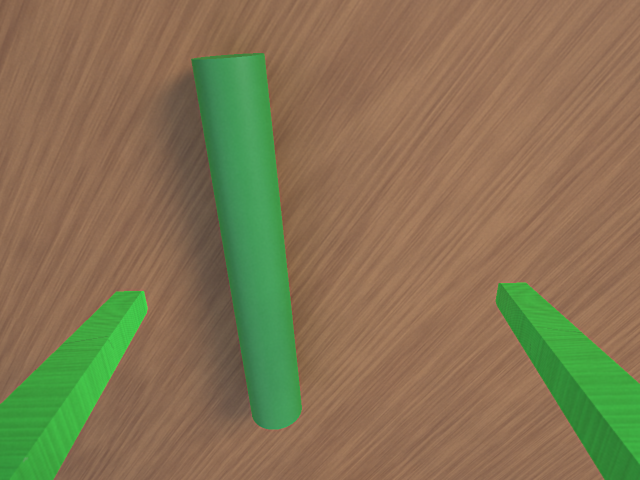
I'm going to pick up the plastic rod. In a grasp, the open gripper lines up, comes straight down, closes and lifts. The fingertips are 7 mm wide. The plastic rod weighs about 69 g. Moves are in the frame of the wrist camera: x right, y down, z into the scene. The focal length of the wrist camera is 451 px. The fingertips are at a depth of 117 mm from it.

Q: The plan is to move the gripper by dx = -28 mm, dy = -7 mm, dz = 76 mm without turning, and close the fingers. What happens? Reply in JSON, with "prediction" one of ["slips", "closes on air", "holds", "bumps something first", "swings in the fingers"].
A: {"prediction": "holds"}
